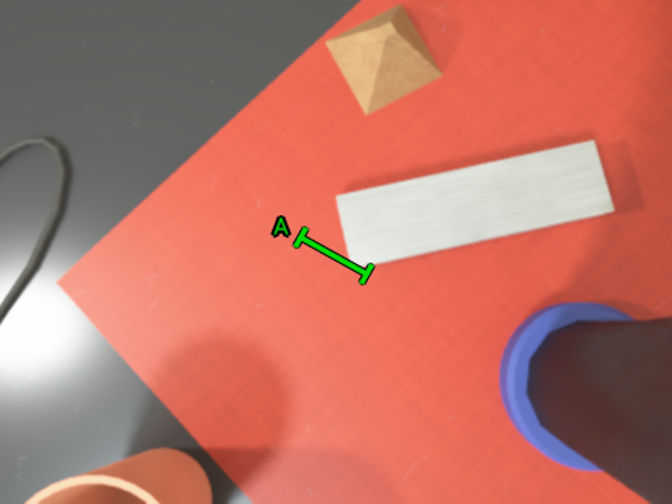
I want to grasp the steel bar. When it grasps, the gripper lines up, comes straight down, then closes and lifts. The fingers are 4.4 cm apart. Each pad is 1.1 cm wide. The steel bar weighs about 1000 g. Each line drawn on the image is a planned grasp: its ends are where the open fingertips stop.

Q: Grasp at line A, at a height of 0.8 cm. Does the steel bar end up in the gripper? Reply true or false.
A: false
